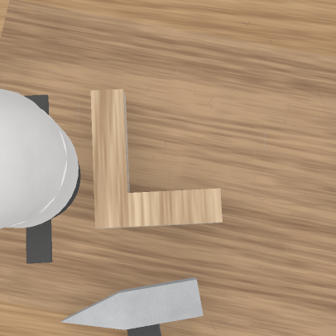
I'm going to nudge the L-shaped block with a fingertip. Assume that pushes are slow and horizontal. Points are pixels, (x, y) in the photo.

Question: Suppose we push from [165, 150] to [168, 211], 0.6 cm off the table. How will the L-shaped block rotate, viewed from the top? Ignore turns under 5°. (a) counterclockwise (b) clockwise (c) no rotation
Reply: b
